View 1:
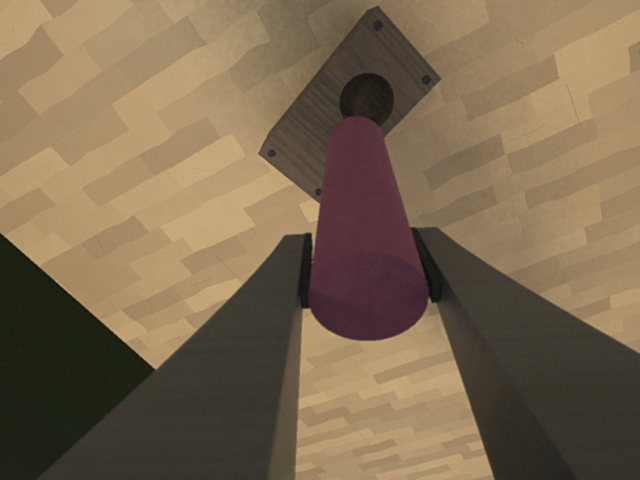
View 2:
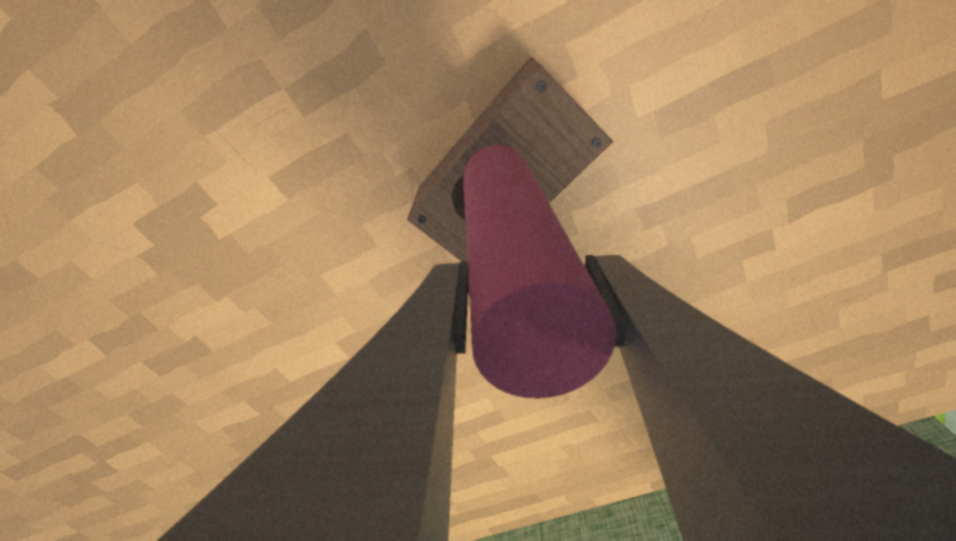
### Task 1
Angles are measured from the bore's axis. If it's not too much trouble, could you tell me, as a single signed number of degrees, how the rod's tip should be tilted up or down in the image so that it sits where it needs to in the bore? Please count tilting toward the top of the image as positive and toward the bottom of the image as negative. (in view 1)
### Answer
-2.5°
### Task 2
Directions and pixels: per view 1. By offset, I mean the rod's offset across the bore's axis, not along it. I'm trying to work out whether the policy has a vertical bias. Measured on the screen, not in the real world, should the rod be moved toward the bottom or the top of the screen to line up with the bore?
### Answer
Top
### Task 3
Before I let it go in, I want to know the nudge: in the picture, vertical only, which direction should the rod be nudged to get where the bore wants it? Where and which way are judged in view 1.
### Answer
Up
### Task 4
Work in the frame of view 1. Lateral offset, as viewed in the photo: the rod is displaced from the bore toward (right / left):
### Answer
Left
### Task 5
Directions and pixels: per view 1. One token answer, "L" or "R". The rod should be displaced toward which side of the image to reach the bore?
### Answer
R
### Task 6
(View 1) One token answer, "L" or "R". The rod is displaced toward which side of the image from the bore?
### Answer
L
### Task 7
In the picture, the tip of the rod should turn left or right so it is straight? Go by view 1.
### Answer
left
